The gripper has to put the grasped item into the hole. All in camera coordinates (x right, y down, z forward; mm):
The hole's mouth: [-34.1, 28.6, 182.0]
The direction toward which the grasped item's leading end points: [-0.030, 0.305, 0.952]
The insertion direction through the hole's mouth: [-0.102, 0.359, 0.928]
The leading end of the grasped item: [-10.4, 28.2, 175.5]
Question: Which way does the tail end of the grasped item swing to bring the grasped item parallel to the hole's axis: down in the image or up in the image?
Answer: Up
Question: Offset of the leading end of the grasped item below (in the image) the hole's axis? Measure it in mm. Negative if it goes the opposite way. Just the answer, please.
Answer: 1.9
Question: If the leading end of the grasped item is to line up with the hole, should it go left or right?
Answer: Left
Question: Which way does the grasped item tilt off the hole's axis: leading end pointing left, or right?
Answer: Right
